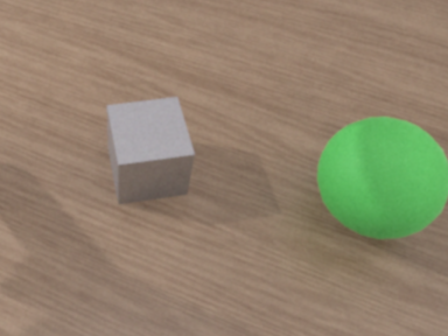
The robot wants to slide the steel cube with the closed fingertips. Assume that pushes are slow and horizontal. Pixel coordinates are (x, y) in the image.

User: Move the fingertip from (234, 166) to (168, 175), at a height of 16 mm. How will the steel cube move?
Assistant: It slides, and turns clockwise by about 45° (seen from above).
